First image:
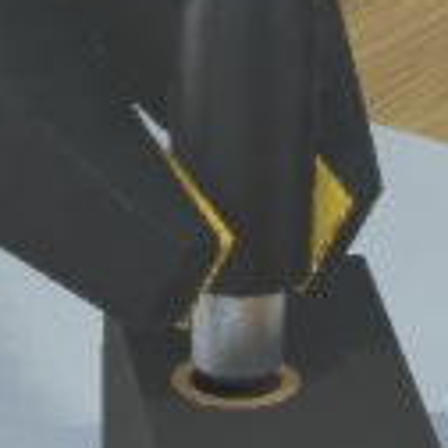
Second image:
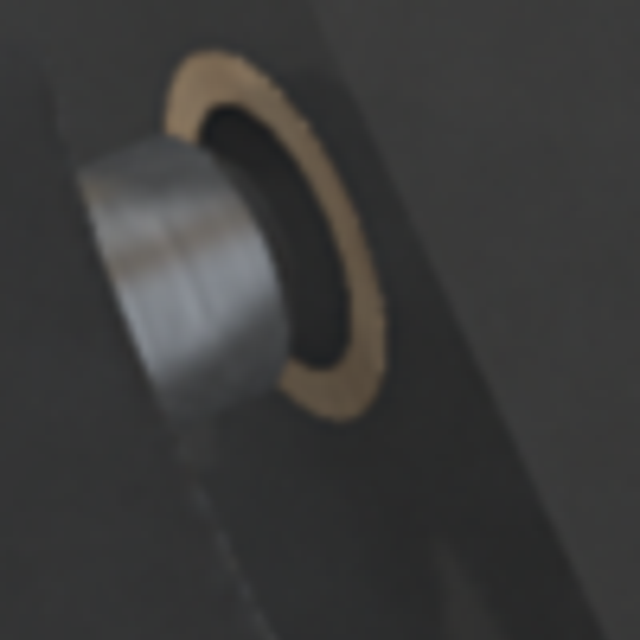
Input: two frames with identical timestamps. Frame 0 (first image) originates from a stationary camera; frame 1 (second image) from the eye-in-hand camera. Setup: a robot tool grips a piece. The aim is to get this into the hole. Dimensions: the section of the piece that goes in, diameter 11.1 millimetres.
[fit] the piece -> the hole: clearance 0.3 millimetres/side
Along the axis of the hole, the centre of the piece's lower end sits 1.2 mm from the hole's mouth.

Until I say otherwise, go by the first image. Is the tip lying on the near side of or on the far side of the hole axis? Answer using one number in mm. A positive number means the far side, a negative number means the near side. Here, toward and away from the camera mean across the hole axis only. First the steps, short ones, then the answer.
The first image: tip at (236, 371), hole at (235, 380)
The second image: tip at (246, 248), hole at (272, 237)
Let g be the gap along the axis, d the offset away from the first image's camera, and s the offset to the right in the first image
s ≈ 0.0 mm
In the first image it looks 1.1 mm out along the axis: 0.91 g + 0.42 d = 1.1
In the second image it looks 0.0 mm across the axis (down is positive): 0.99 d - 0.1 s = 0.0
Solving: g = 1.2 mm, d = 0.0 mm
Answer: 0.0
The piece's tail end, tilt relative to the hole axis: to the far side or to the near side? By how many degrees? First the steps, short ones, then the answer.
If it were straight, the piece would be seen about 65° from end-on
It's seen about 65° from end-on
Its tail end leans 65 - 65 = 0°
Answer: 0°
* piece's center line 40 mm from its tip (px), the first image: (245, 68)
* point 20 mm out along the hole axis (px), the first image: (239, 230)
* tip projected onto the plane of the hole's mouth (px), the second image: (272, 237)
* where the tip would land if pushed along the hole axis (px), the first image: (235, 380)
